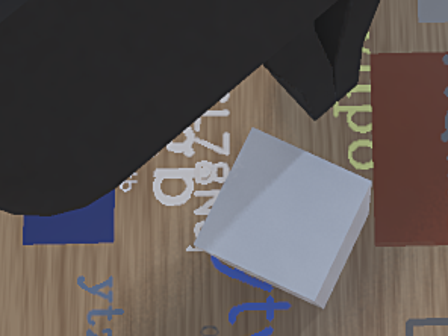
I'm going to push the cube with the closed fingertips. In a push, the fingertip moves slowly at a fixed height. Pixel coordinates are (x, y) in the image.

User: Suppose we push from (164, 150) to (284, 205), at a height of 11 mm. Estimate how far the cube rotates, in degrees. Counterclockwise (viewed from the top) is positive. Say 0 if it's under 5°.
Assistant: -23
